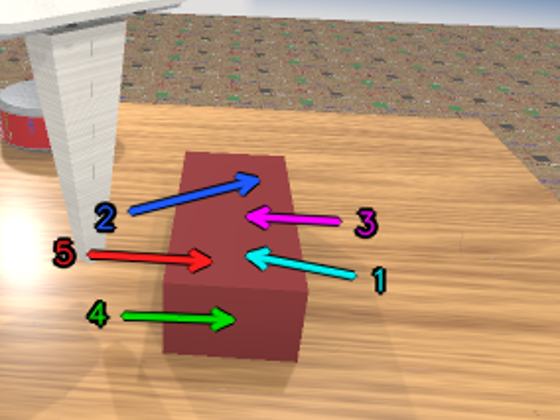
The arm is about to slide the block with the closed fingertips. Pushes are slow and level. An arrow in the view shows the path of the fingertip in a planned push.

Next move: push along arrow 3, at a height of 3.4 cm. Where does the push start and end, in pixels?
From (337, 221) to (250, 216)

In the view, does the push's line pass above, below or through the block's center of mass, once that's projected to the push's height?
Through it

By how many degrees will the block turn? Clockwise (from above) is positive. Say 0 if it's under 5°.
0
